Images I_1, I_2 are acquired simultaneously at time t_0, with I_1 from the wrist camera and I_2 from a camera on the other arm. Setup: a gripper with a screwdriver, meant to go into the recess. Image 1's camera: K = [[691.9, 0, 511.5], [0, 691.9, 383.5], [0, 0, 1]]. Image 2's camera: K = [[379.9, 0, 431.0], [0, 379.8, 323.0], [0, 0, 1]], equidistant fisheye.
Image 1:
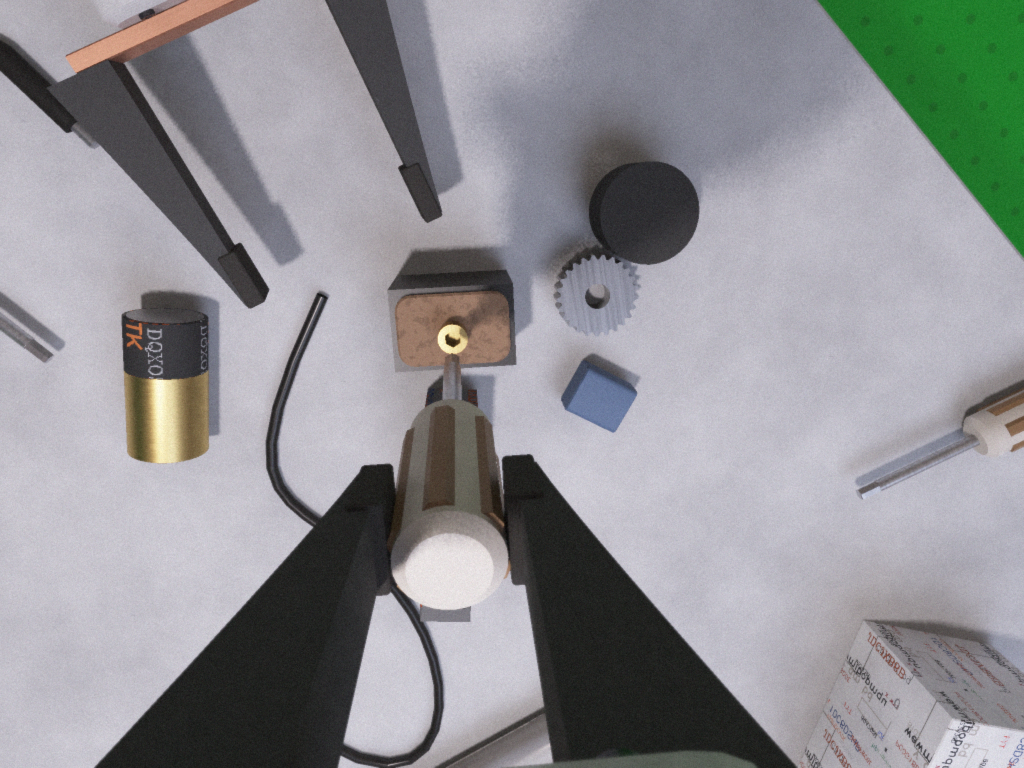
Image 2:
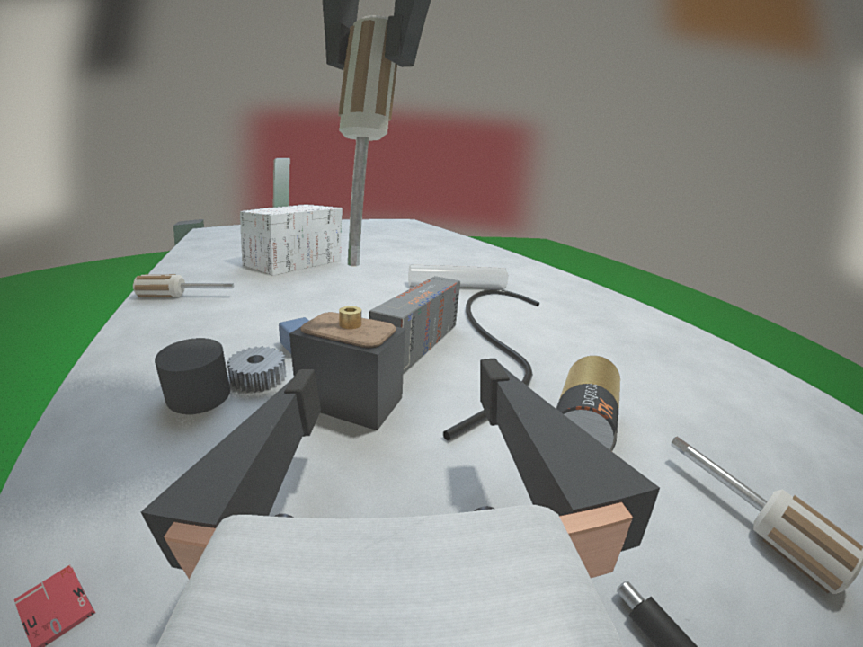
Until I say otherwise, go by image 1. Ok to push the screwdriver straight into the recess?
Not yet. Swing the screwdriver's tail end 4° up in the image, pivoting on its tip. Shift the screwdriver 2.6 mm up in the image. Then slide it straight in.
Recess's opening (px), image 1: (452, 339)
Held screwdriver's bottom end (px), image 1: (452, 360)
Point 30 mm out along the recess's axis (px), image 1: (451, 358)
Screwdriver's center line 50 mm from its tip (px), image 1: (451, 415)
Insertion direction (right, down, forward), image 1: [-0.07, -0.29, 0.96]
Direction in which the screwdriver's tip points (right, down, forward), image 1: [-0.08, -0.35, 0.93]
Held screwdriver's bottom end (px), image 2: (353, 265)
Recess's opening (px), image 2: (350, 309)
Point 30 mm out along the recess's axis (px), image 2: (350, 250)
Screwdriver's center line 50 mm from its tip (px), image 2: (360, 162)
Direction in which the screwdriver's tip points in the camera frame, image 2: [-0.09, 0.95, 0.30]
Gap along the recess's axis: 21.9 mm
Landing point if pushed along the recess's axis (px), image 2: (352, 308)
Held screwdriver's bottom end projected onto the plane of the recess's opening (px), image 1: (453, 345)
